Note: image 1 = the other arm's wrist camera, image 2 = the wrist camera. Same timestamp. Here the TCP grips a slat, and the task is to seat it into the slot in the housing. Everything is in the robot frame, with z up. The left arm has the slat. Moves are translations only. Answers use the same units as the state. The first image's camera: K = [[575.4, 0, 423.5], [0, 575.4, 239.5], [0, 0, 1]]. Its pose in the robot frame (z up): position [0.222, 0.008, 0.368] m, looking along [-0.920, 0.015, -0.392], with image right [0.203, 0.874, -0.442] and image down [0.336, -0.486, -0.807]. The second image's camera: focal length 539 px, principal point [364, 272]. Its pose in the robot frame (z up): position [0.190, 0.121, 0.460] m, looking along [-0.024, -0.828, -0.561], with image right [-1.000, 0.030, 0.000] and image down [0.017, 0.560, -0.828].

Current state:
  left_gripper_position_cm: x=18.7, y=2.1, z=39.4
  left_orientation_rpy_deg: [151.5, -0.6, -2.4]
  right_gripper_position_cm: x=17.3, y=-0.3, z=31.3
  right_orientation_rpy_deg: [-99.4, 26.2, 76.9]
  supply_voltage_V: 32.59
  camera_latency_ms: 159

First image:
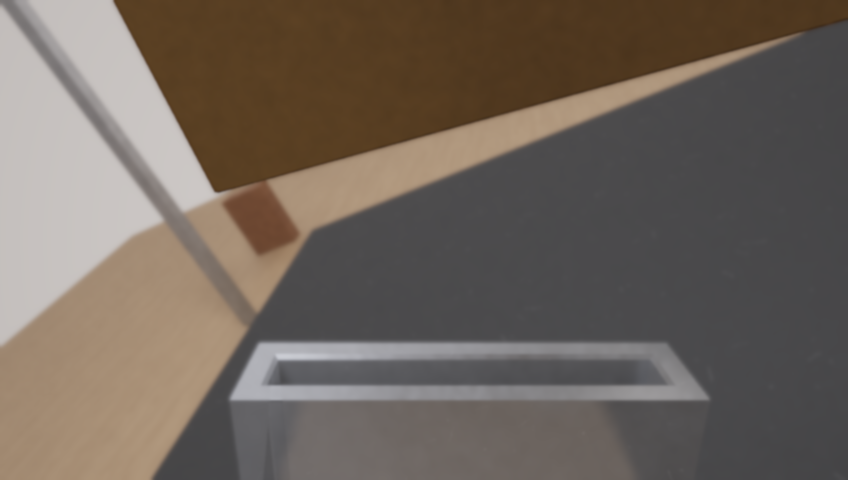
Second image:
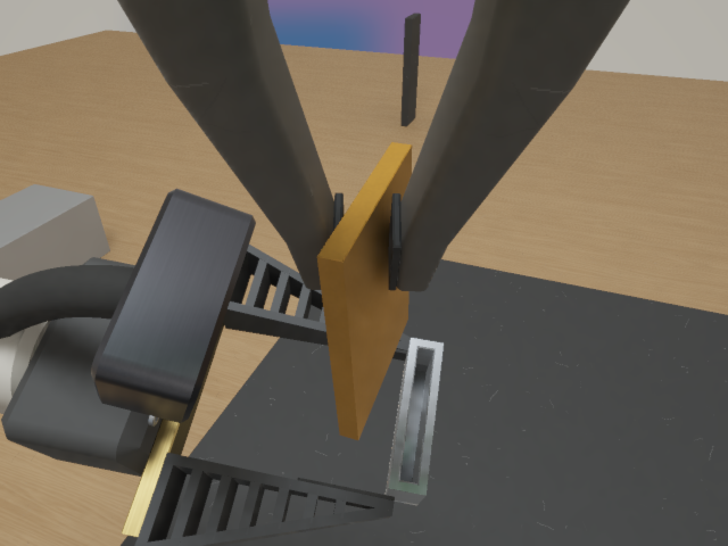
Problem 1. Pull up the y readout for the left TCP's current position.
2.1
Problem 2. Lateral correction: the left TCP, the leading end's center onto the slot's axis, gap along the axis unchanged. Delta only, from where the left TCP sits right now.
x=-1.4, y=0.3, z=-0.1
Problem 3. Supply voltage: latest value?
32.59 V
